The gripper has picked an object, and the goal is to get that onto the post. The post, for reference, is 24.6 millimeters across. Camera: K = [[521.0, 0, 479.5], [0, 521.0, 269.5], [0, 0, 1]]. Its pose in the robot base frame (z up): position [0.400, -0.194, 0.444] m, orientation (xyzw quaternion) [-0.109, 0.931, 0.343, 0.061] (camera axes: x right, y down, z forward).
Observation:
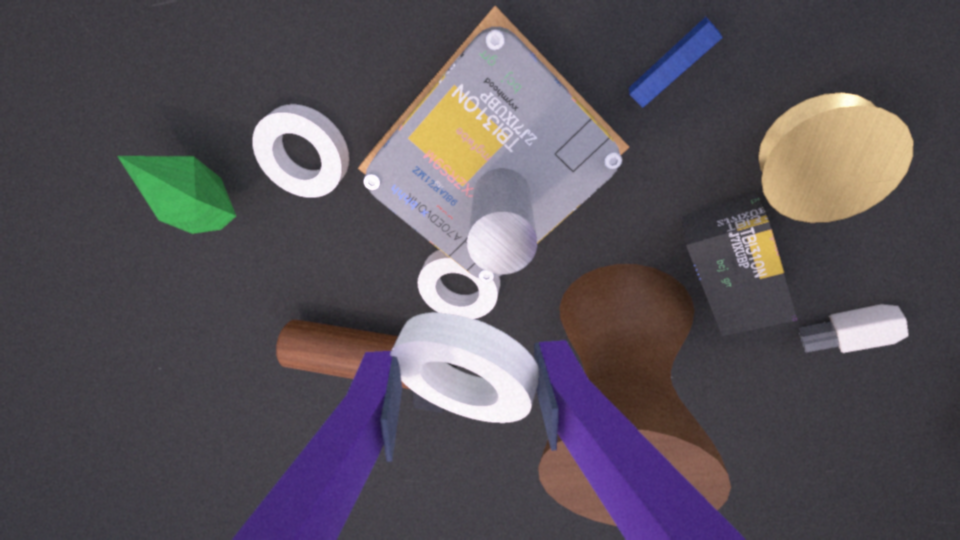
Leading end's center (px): (470, 356)
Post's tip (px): (502, 243)
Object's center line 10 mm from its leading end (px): (458, 384)
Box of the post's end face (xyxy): [467, 211, 536, 273]
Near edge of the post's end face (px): (503, 211)
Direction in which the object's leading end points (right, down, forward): [0.32, -0.74, 0.58]
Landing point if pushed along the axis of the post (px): (475, 291)

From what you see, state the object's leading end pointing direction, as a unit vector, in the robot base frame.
[-0.11, -0.22, -0.97]

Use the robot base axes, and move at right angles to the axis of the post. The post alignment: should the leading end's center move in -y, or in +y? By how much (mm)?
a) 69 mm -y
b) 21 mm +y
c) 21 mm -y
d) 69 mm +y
c

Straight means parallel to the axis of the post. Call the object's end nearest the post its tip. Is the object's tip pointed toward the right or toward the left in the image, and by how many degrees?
Toward the right, 17°

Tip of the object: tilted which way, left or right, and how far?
17° to the right

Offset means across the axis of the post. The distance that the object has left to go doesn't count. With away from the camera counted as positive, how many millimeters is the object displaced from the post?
20 mm

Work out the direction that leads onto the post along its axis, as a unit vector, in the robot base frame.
[0.12, 0.19, -0.97]

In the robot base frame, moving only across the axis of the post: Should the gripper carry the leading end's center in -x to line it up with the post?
Yes

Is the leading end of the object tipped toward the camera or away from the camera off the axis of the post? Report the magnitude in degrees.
Toward, 22 degrees

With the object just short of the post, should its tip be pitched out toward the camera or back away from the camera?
Back away from the camera

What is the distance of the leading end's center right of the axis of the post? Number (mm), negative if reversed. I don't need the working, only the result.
-9

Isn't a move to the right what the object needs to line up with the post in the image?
Yes
